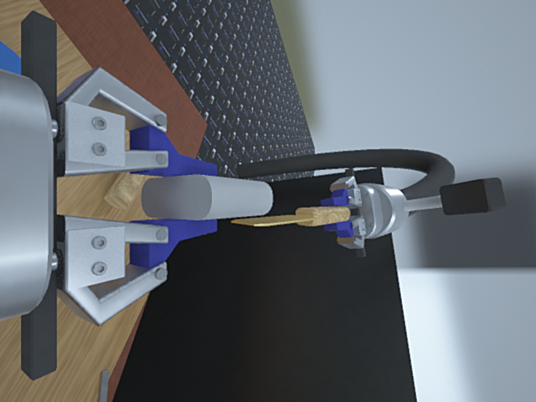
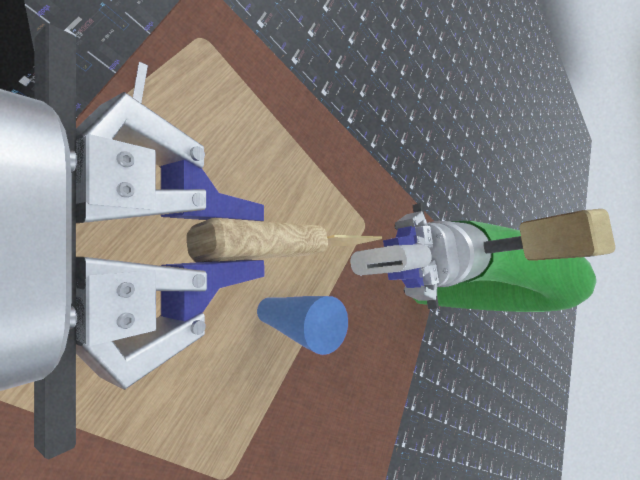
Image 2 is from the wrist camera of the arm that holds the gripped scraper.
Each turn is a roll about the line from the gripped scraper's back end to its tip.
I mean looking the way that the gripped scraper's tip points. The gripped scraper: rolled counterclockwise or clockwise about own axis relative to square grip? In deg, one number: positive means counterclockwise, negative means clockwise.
11

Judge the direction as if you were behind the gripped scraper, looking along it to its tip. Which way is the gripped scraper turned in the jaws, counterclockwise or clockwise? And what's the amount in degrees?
11 degrees counterclockwise

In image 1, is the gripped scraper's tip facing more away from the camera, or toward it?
Toward
